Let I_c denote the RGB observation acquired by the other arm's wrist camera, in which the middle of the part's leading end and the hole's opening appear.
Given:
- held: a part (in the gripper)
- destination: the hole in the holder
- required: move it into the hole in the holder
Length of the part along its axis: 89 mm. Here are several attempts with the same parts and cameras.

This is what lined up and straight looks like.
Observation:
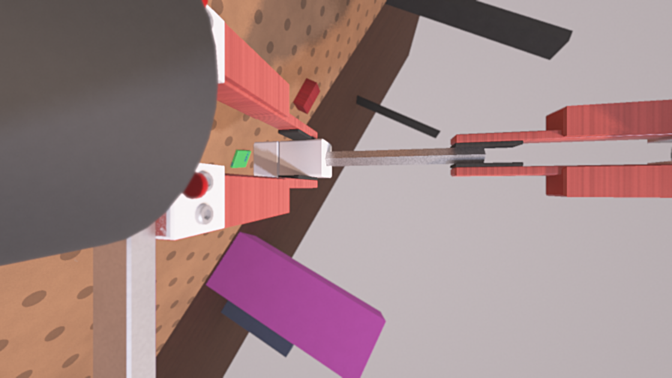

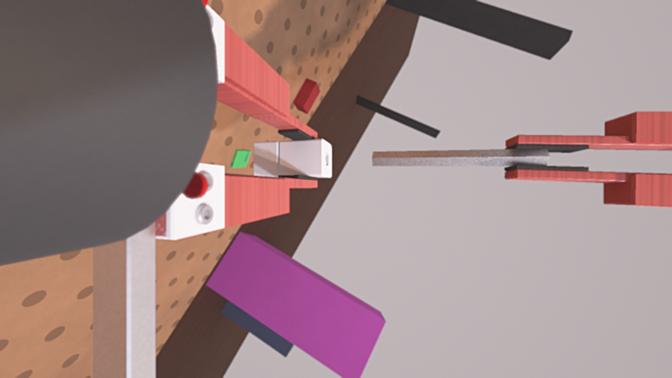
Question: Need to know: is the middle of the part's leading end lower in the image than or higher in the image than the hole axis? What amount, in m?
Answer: lower, 0.001 m

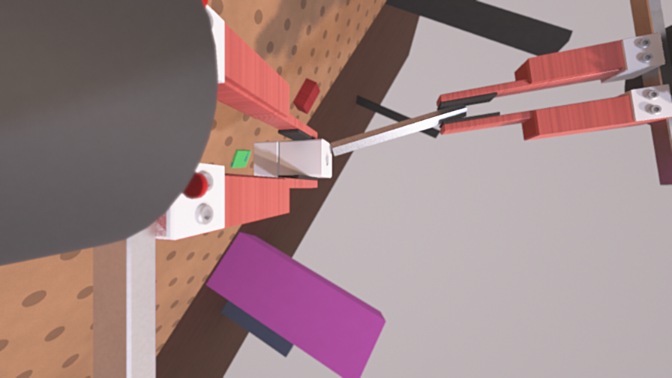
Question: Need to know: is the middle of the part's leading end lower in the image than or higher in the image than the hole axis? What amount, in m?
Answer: higher, 0.006 m

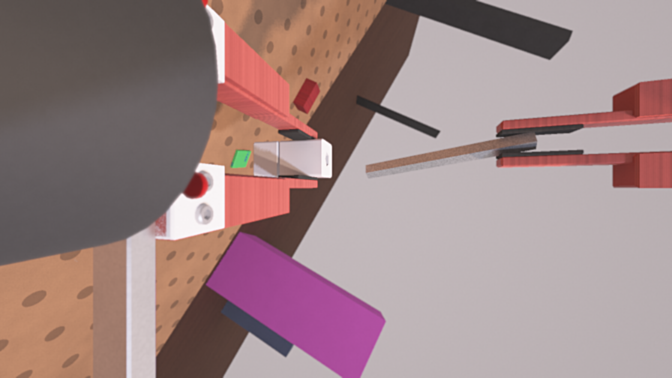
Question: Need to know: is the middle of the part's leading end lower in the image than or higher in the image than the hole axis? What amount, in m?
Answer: lower, 0.008 m
